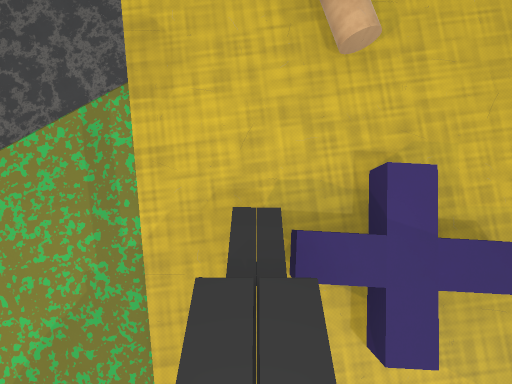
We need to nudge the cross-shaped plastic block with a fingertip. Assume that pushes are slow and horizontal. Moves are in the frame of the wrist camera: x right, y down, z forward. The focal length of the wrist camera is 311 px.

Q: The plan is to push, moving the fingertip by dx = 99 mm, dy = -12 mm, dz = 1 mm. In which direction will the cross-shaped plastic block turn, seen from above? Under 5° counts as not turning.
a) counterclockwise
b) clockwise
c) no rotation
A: b
